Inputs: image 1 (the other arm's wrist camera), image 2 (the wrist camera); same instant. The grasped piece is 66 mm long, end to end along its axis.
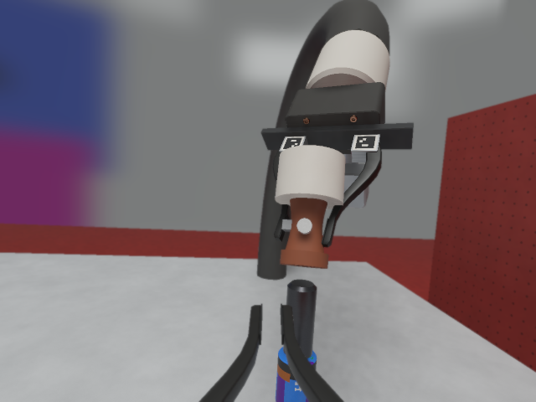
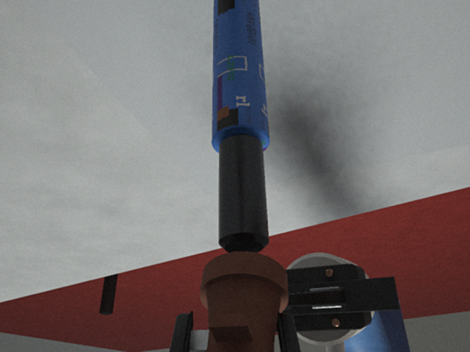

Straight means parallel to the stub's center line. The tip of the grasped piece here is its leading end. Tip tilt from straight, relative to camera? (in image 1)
17.7° toward the camera.
